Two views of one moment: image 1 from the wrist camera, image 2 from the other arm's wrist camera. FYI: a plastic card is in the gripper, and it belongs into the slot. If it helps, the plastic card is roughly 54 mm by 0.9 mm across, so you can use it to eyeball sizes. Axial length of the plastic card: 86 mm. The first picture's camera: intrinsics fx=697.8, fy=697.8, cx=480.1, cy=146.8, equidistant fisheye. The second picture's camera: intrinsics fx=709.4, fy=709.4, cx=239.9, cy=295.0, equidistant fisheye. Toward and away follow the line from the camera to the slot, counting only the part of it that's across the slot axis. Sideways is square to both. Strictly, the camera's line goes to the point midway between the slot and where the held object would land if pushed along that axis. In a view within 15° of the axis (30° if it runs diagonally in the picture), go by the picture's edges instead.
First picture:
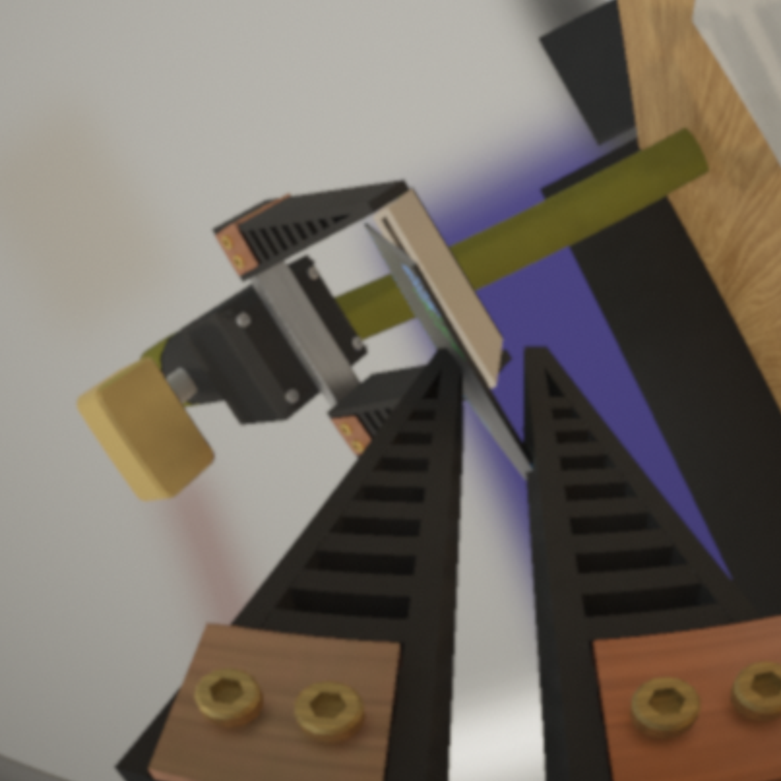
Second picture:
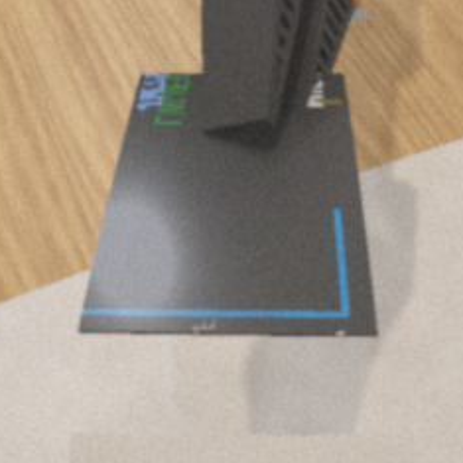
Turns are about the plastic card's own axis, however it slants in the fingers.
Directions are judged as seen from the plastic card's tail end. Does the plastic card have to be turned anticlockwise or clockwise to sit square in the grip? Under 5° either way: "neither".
Clockwise
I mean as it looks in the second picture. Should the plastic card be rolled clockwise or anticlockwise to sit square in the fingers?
Anticlockwise
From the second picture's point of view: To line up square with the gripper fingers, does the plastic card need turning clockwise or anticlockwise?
Anticlockwise
